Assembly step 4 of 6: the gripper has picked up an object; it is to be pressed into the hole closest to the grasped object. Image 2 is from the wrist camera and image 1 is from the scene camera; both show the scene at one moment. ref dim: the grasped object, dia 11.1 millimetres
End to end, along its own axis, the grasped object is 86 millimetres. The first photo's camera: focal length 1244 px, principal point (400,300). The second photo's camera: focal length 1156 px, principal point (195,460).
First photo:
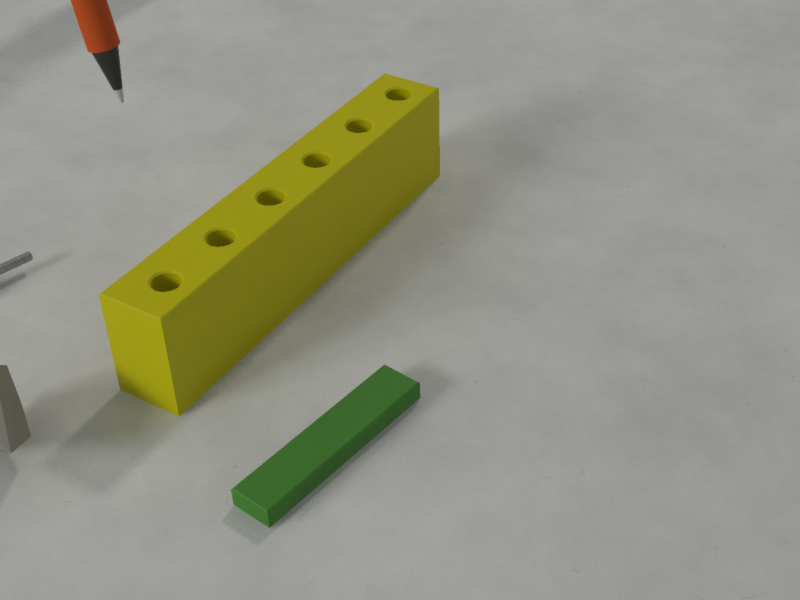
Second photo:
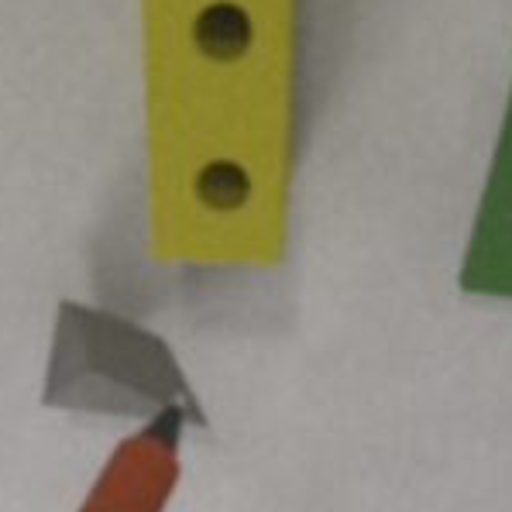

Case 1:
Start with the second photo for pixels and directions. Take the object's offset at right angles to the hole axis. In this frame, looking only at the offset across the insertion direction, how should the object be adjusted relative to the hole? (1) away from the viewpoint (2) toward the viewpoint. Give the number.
2
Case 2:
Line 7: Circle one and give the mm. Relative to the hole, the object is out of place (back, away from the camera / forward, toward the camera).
Back, away from the camera, 4.3 mm
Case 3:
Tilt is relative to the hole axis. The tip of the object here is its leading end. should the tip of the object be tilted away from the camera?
yes
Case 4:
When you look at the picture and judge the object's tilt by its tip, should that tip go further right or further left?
The tip should go further left.
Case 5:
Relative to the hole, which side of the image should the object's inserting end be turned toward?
Left
